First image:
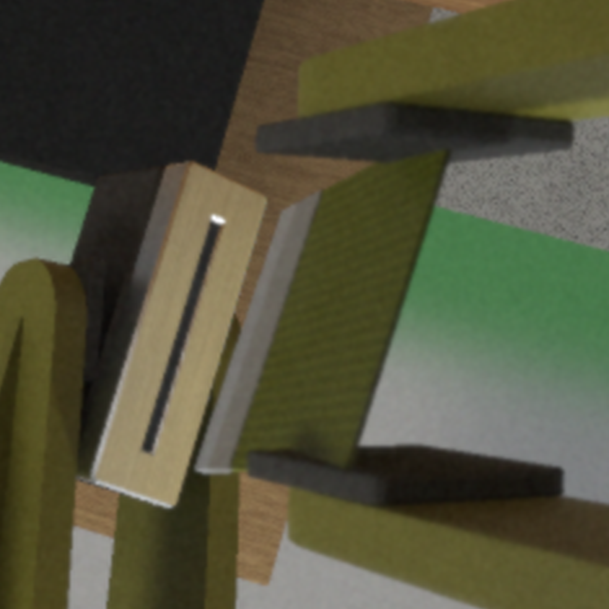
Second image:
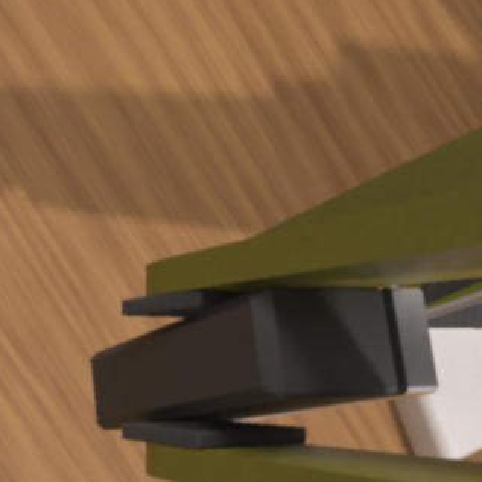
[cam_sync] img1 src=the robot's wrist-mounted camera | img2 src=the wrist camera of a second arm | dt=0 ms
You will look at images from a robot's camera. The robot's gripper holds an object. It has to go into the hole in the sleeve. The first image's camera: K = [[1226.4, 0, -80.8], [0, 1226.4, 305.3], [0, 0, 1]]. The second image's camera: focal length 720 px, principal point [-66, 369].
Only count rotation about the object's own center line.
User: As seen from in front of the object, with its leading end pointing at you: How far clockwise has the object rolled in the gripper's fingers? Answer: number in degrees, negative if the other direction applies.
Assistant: -21
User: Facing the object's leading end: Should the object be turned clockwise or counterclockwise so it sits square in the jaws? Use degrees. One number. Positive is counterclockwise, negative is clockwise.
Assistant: -21
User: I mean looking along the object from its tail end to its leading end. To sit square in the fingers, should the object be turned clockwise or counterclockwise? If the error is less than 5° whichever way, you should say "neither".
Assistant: Counterclockwise
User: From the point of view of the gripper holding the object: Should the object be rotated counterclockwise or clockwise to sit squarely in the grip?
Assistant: Counterclockwise
